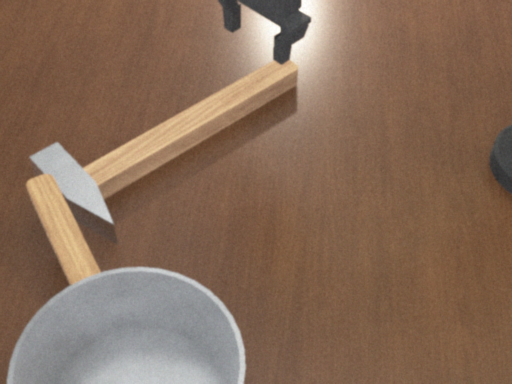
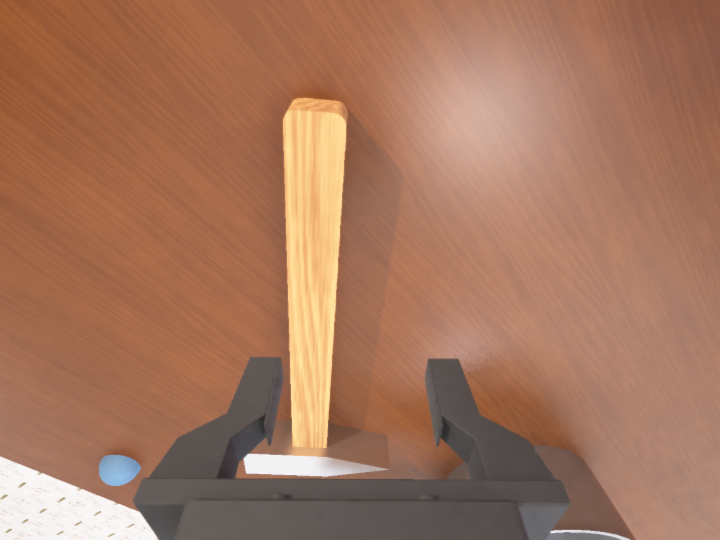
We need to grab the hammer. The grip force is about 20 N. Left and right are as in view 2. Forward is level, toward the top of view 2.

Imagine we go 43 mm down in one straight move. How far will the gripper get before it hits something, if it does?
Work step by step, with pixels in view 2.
Path of the gripper's tip: (354, 368) to (355, 290)
Height above the table: 90 mm to 47 mm
Nothing is in the way.
Answer: All the way
